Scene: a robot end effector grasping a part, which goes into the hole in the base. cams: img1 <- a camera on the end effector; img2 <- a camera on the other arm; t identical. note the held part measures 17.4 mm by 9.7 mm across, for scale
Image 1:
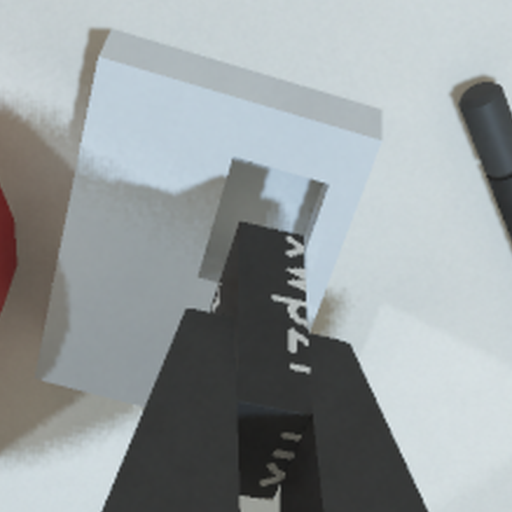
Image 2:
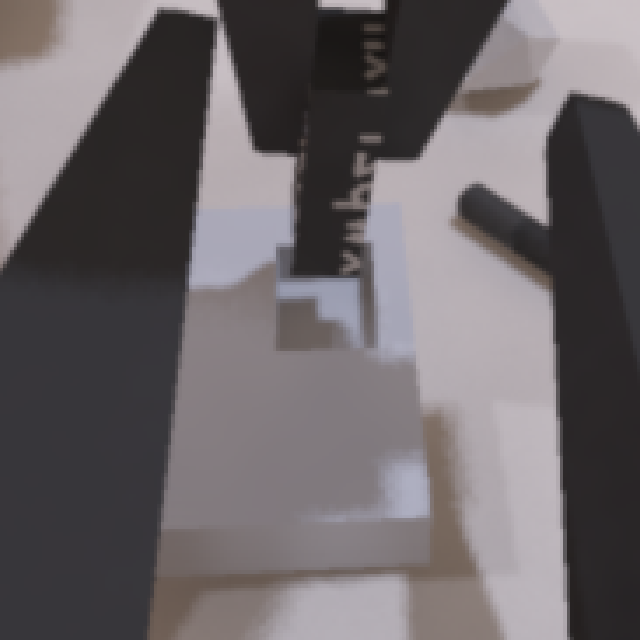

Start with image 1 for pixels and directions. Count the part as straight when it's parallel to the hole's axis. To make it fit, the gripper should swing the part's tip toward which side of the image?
Right
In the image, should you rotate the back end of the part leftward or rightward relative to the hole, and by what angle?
Leftward, 5°
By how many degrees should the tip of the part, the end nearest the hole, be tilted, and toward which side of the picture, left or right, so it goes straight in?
5° to the right
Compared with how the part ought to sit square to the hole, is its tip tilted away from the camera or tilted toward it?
Toward it
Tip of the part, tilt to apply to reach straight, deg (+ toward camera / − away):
-6°
